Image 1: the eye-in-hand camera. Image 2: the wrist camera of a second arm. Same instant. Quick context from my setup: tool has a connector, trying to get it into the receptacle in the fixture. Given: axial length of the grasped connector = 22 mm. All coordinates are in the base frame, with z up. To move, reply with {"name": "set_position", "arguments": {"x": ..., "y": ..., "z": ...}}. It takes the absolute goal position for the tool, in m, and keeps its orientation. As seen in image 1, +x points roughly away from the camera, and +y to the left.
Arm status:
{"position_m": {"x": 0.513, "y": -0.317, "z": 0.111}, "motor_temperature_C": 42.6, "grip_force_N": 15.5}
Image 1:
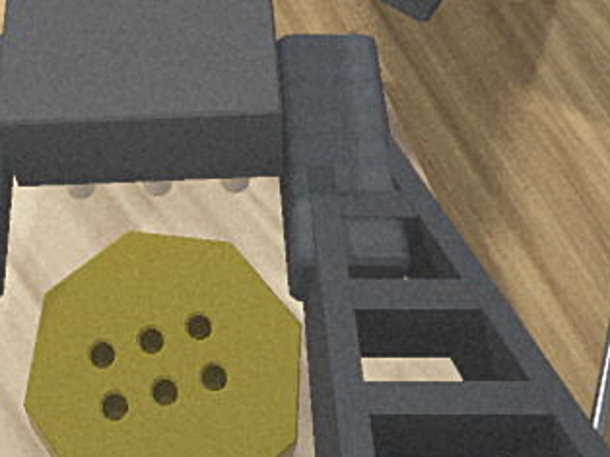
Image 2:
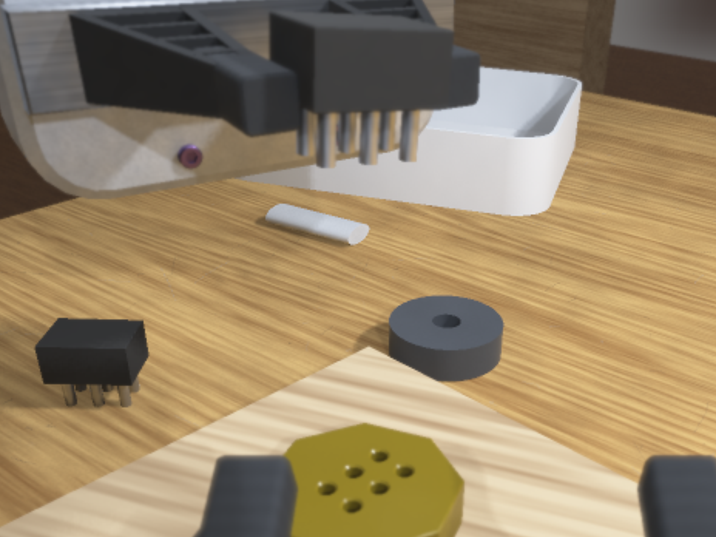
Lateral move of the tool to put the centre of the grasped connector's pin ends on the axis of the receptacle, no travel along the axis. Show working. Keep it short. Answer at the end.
Now at {"x": 0.513, "y": -0.317, "z": 0.111}
Move by {"x": 0.000, "y": 0.001, "z": 0.000}
x: 0.513 + 0.000 = 0.513
y: -0.317 + 0.001 = -0.316
z: 0.111 + 0.000 = 0.111
Final answer: {"name": "set_position", "arguments": {"x": 0.513, "y": -0.316, "z": 0.111}}
